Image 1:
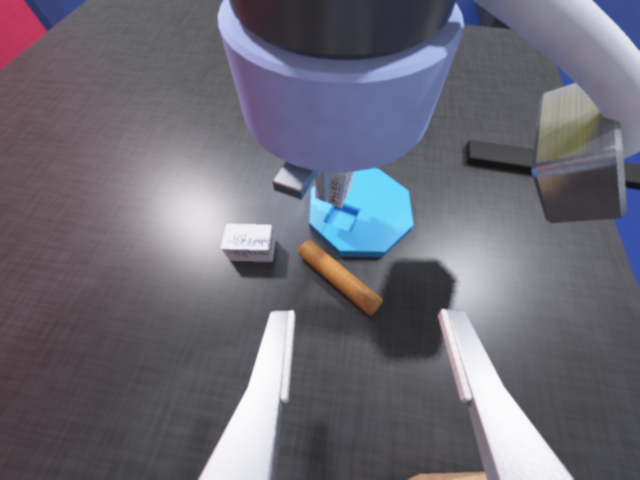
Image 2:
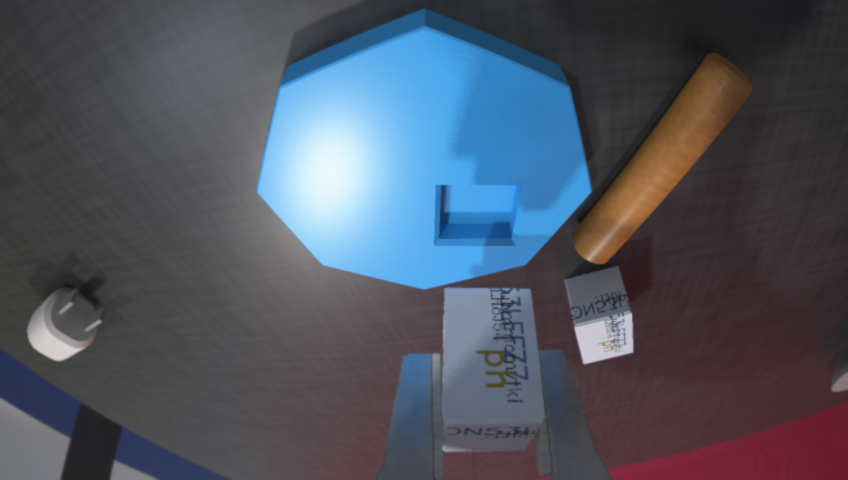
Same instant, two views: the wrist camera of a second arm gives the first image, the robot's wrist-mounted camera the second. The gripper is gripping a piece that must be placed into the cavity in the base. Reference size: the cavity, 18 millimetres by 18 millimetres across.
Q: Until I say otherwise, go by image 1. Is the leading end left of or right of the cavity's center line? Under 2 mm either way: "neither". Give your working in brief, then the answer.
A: Leading end at (333, 193), cavity at (342, 215)
Gap along the axis ≈ 20.3 mm
Pushed straight in, it lands at (332, 212)
Its miss has a component of 10.4 px left
Scale that way ≈ 1.46 px/mm
Offset = 10.4 / 1.46 = 7.1 mm
Answer: Left
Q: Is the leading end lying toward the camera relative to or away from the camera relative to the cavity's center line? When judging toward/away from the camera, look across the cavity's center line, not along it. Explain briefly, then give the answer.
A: Image 1: leading end at (333, 193), cavity at (342, 215)
Image 2: leading end at (484, 310), cavity at (479, 217)
Let g be the gap along the axis, d the offset away from image 1's camera, and s the offset to the right in image 1
s ≈ -7.1 mm
In image 1 it looks 13.0 mm out along the axis: 0.55 g + 0.83 d + 0.03 s = 13.0
In image 2 it looks -1.0 mm across the axis (right is positive): -0.98 d - 0.17 s = -1.0
Solving: g = 20.6 mm, d = 2.3 mm
Answer: Away
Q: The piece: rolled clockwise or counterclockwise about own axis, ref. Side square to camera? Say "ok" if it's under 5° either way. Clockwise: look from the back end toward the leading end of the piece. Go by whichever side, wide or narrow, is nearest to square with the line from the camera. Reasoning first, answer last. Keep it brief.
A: Across its leading end, its midline runs from (321, 189) to (344, 198)
Square to the camera, that would run from (320, 192) to (345, 195)
So it's rolled about 17° clockwise
Answer: Clockwise
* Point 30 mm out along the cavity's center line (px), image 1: (345, 187)
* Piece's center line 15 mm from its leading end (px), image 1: (335, 177)
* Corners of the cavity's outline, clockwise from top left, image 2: (441, 188), (523, 189), (512, 242), (439, 242)
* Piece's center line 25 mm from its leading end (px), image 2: (488, 418)
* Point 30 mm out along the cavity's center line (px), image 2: (490, 332)
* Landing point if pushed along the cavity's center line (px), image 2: (477, 238)
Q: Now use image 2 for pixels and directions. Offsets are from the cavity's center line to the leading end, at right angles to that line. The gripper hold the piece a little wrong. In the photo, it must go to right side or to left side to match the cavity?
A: Right side
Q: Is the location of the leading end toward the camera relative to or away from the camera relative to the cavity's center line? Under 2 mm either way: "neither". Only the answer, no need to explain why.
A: Away
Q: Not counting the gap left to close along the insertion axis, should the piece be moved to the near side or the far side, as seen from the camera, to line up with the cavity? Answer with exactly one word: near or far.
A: near
